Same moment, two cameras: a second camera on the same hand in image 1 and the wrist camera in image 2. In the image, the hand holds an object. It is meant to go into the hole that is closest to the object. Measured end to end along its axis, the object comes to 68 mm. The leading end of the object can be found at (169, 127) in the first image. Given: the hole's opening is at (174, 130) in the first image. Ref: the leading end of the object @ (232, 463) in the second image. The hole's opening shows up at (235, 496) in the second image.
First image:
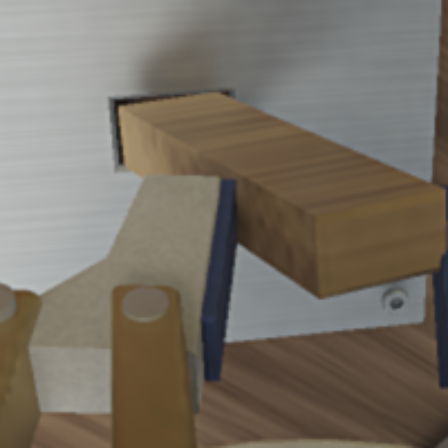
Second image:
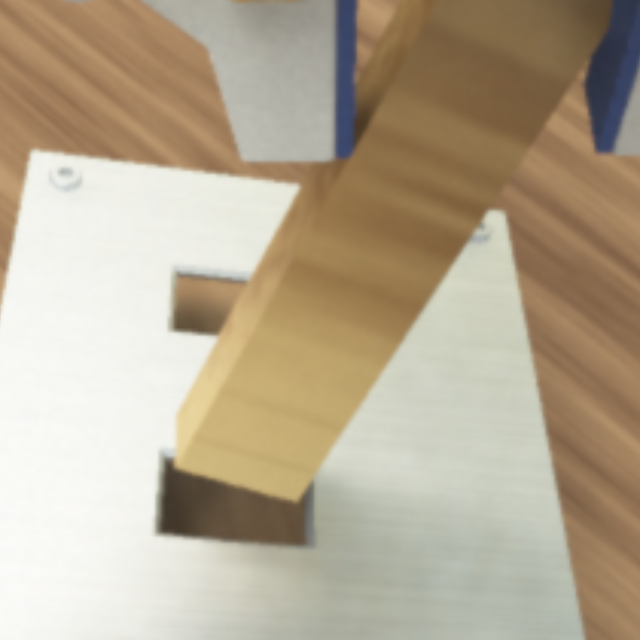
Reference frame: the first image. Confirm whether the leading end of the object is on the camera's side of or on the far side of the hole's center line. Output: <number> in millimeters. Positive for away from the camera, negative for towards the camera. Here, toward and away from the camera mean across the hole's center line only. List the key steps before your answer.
The first image: leading end at (169, 127), hole at (174, 130)
The second image: leading end at (232, 463), hole at (235, 496)
Let g be the gap along the axis, d the offset away from the first image's camera, and s the offset to the right in the first image
s ≈ -0.7 mm
In the first image it looks -0.6 mm out along the axis: 0.42 g + 0.91 d = -0.6
In the second image it looks 3.8 mm out along the axis: 0.56 g - 0.79 d + 0.26 s = 3.8
Solving: g = 3.7 mm, d = -2.4 mm
=> -2.4
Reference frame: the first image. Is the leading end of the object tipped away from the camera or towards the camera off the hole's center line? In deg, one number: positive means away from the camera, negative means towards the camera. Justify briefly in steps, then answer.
Leading end at (169, 127)
50 mm back along its center line: (312, 205)
If it were straight, that would be at (202, 305)
The difference has a component of 64.8 px towards the camera
At about 7.34 px/mm, that's 64.8 / 7.34 = 8.8 mm
Its back end leans asin(8.8 / 50) = 10° that way, so its leading end points away from the camera
=> 10
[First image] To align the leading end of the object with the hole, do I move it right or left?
Right
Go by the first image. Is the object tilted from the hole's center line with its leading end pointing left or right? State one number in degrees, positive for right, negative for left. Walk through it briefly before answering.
Leading end at (169, 127)
50 mm back along its center line: (312, 205)
If it were straight, that would be at (202, 305)
The difference has a component of 125.7 px right
At about 8.56 px/mm, that's 125.7 / 8.56 = 14.7 mm
Its back end leans asin(14.7 / 50) = 17° that way, so its leading end points left
=> -17
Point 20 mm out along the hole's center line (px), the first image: (185, 190)
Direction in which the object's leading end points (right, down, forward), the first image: [-0.46, -0.26, 0.85]
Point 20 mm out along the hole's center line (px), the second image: (262, 396)
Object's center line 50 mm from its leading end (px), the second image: (441, 115)
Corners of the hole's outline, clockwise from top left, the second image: (165, 452), (306, 465), (308, 542), (160, 530)
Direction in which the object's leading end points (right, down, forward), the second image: [-0.44, 0.73, 0.53]
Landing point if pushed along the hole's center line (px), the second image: (228, 480)
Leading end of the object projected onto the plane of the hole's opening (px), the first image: (167, 117)
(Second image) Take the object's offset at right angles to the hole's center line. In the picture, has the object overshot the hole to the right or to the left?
It has overshot to the left.
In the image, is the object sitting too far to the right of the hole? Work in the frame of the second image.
No
